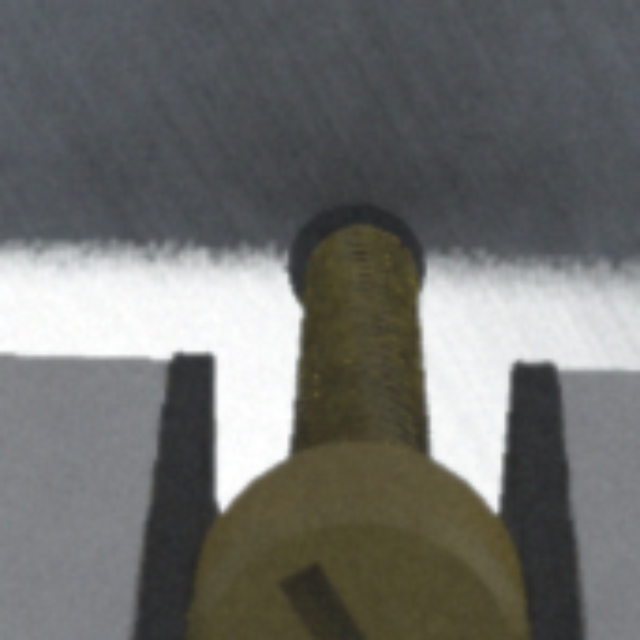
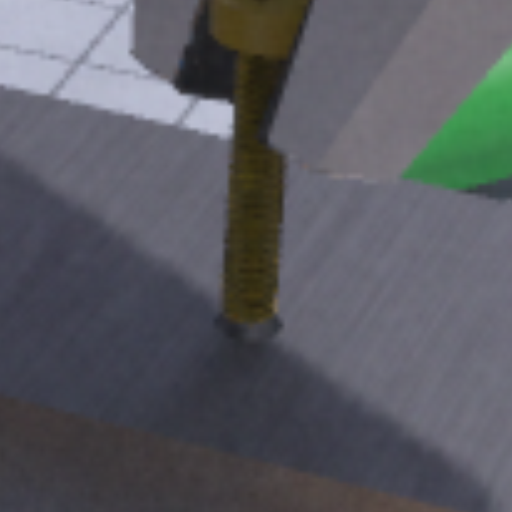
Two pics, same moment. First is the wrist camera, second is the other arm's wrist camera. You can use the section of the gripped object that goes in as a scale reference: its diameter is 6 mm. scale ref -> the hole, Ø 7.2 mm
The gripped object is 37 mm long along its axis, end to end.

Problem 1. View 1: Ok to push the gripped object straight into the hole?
Yes. It's lined up and straight, so slide it straight in.
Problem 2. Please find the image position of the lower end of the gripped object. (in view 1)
(361, 279)
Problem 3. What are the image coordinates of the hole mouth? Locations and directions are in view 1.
(356, 270)
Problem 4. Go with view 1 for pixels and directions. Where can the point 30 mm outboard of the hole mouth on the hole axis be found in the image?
(352, 541)
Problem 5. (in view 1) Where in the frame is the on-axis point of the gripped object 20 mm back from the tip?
(359, 444)
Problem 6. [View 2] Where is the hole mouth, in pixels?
(248, 323)
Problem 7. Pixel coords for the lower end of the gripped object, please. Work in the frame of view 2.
(247, 311)
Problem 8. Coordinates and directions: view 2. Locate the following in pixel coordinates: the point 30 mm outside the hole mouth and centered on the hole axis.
(266, 67)
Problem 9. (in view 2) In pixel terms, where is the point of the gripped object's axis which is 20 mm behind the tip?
(259, 142)
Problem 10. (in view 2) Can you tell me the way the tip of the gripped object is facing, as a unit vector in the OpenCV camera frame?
[-0.08, 0.81, 0.58]
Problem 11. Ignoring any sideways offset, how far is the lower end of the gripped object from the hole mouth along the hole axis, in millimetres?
1 mm
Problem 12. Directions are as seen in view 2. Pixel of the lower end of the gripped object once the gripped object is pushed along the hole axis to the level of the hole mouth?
(247, 322)
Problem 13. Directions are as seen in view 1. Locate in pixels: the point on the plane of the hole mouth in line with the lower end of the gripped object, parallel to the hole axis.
(361, 270)
